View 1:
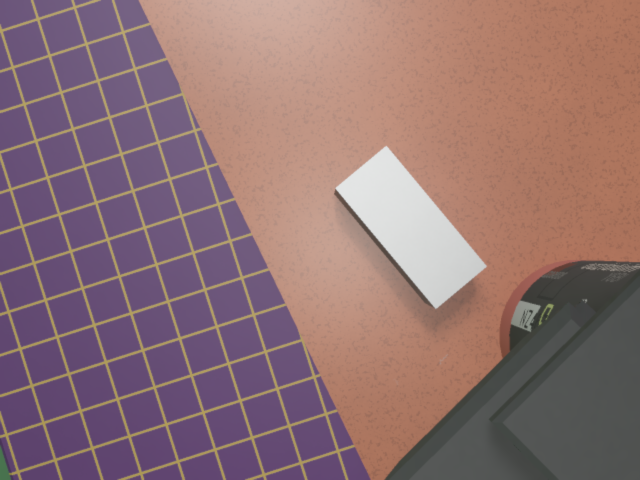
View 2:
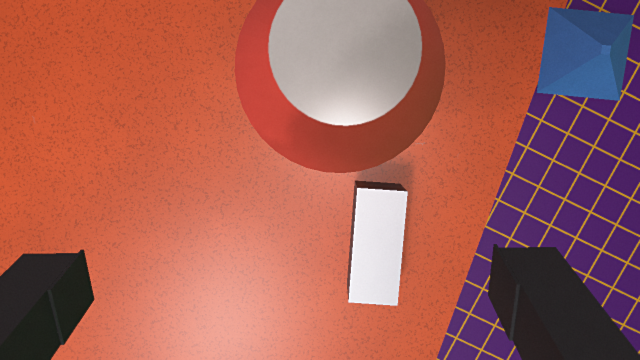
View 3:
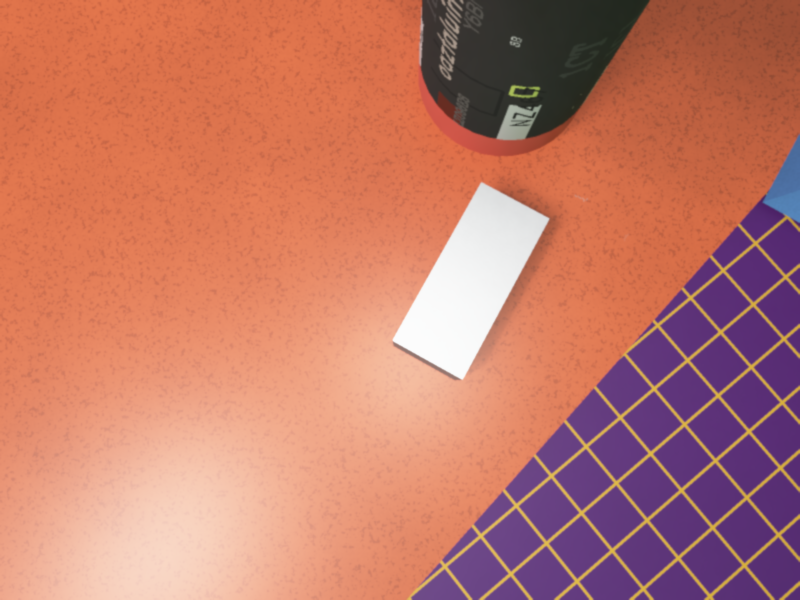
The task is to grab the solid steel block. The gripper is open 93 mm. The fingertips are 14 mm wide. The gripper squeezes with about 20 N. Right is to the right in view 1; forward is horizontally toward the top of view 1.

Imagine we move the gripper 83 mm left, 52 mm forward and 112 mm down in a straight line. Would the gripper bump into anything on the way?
No.
